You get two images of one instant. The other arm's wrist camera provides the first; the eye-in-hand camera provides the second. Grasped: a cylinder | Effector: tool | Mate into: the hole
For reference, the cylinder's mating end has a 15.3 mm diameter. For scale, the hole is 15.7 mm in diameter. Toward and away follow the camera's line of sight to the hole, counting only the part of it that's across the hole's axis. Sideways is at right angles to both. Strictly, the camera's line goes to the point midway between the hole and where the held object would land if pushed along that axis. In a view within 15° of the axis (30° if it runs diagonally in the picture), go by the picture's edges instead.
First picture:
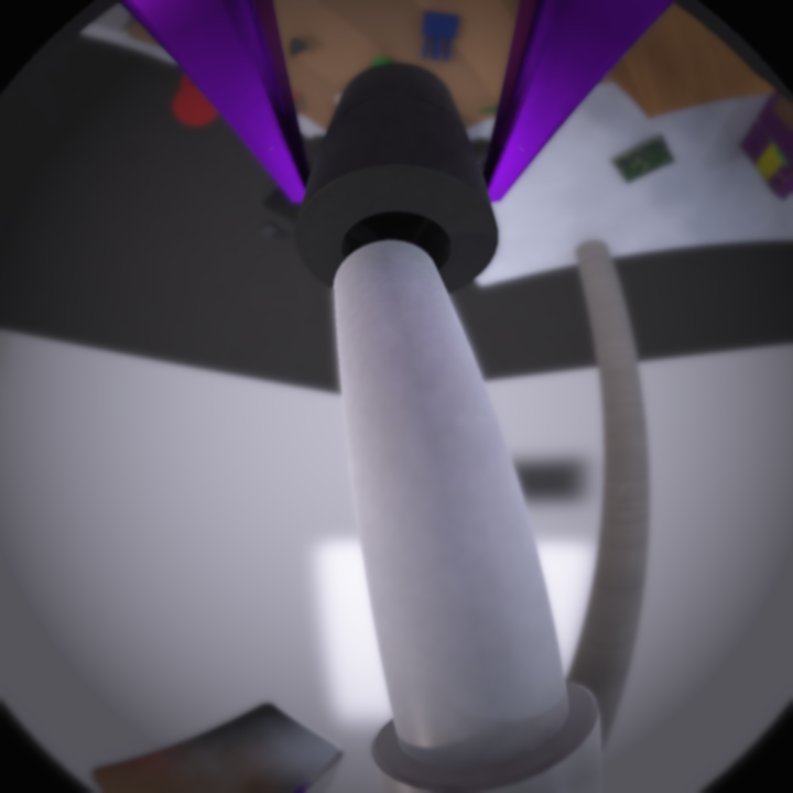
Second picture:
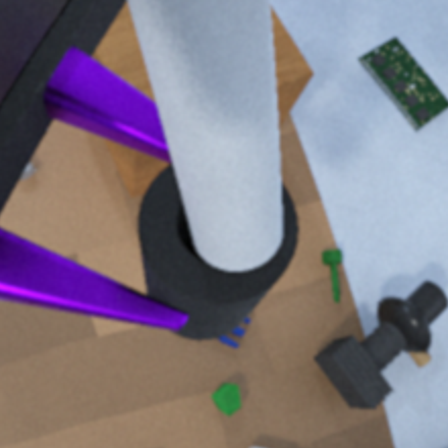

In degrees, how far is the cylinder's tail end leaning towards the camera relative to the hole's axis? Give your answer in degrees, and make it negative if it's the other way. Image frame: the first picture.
17
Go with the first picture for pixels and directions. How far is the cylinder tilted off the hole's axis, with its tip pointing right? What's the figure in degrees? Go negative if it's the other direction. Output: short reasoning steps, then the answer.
Tip at (384, 279)
50 mm back along its center line: (475, 679)
If it were straight, that would be at (383, 637)
The difference has a component of 76.8 px right
At about 9.34 px/mm, that's 76.8 / 9.34 = 8.2 mm
Its tail end leans asin(8.2 / 50) = 9° that way, so its tip points left
Answer: -9
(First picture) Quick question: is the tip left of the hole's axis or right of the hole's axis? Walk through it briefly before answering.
Tip at (384, 279), hole at (396, 251)
Gap along the axis ≈ 2.2 mm
Pushed straight in, it lands at (385, 268)
Its miss has a component of 11.0 px left
Scale that way ≈ 6.78 px/mm
Offset = 11.0 / 6.78 = 1.6 mm
Answer: left
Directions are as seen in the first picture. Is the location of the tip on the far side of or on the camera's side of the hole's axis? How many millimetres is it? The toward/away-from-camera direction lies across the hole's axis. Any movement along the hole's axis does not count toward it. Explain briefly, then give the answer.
The first picture: tip at (384, 279), hole at (396, 251)
The second picture: tip at (238, 236), hole at (219, 222)
Let g be the gap along the axis, d the offset away from the first picture's camera, and s the offset to the right in the first picture
s ≈ -1.6 mm
In the first picture it looks 4.4 mm out along the axis: 0.75 g + 0.67 d + 0.02 s = 4.4
In the second picture it looks 3.8 mm across the axis (right is positive): 0.99 d + 0.15 s = 3.8
Solving: g = 2.3 mm, d = 4.1 mm
Answer: far side, 4.1 mm
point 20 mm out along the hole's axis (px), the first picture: (396, 385)
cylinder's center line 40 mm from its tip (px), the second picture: (209, 55)
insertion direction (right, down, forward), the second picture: [0.00, 0.25, 0.97]
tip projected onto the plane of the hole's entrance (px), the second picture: (236, 240)
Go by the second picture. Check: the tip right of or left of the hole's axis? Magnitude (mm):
right, 4.0 mm
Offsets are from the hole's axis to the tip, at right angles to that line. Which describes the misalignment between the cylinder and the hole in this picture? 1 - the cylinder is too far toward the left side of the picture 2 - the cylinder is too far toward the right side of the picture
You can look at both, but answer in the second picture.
2
